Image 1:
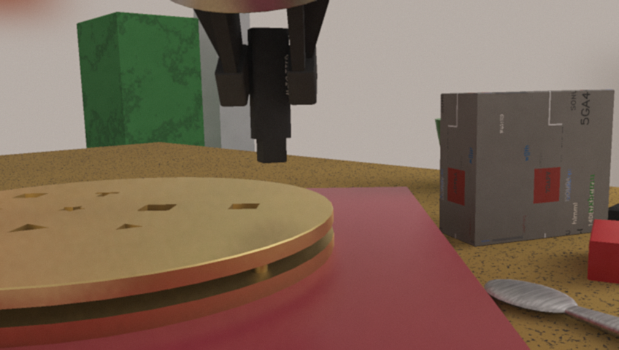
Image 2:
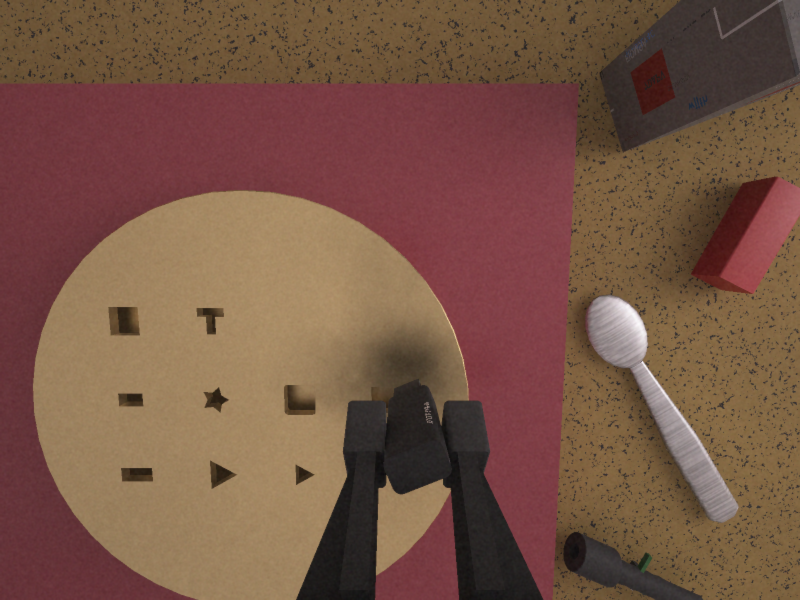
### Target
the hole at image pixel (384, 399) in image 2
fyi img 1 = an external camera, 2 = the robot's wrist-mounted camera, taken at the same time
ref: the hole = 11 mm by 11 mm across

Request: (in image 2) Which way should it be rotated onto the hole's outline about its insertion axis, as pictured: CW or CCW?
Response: CW

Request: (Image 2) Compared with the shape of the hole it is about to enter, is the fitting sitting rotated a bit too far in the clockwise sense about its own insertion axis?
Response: No

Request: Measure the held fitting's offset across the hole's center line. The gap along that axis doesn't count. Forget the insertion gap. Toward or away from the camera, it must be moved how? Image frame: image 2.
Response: Away from the camera

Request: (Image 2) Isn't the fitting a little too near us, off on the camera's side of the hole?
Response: Yes

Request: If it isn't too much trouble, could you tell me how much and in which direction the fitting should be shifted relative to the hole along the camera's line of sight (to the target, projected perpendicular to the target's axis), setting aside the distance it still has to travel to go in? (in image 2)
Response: 8 mm away from the camera

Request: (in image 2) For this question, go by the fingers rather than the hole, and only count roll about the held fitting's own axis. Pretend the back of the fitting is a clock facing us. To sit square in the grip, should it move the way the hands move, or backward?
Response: It should move the way the hands move, 22.5°.

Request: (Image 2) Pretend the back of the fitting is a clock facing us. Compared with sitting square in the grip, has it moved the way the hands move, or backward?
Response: It has moved backward, 22.5°.

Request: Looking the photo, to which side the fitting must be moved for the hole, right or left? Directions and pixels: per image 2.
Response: Left

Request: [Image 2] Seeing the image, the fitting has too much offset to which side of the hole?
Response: The right
